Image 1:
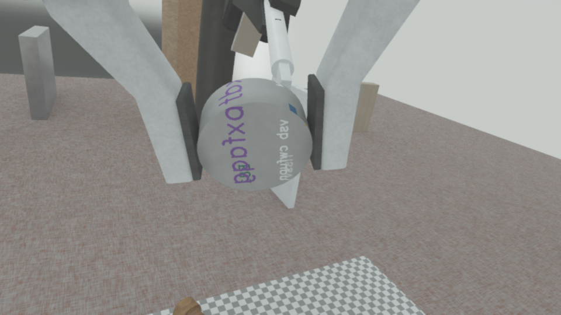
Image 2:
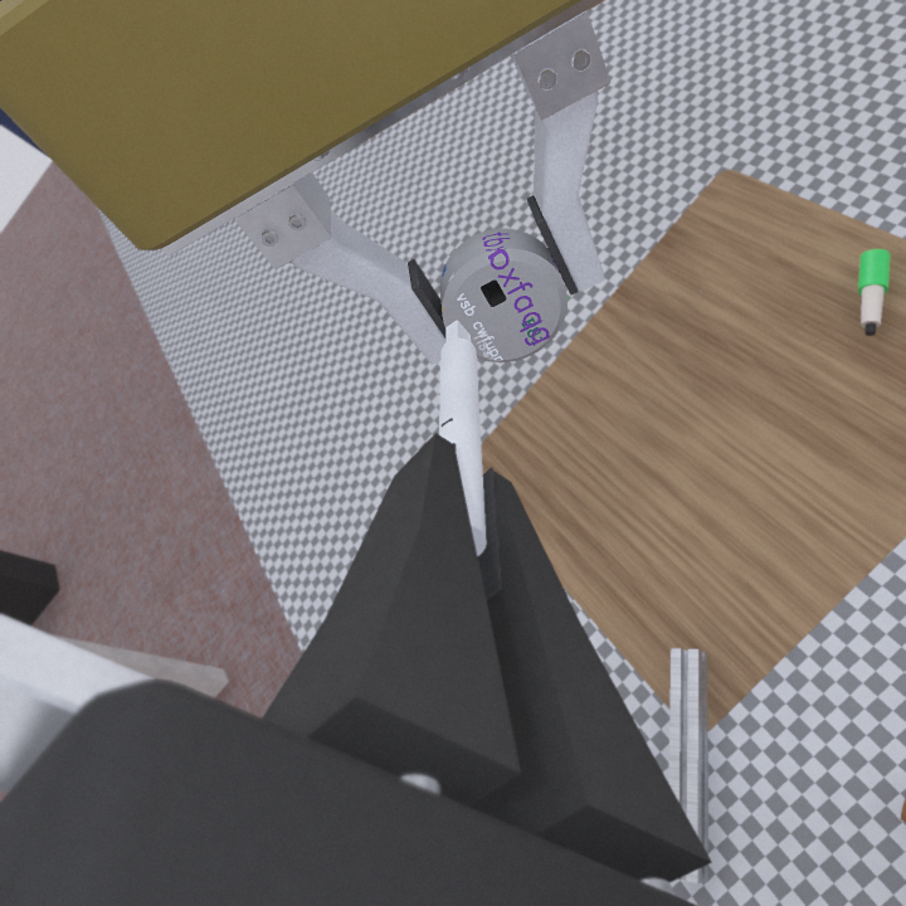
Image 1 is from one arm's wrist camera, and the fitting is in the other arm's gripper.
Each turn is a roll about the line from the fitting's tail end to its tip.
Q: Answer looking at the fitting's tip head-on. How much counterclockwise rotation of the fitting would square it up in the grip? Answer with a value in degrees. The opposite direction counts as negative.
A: -13
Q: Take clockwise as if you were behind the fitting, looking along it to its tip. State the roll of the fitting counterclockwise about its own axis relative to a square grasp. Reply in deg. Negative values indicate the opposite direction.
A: -13
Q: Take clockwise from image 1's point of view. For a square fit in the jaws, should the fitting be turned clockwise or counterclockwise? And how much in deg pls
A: 13° clockwise
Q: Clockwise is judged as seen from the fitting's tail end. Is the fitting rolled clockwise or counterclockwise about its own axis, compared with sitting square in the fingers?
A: Clockwise
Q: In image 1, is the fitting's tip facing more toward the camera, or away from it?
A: Toward
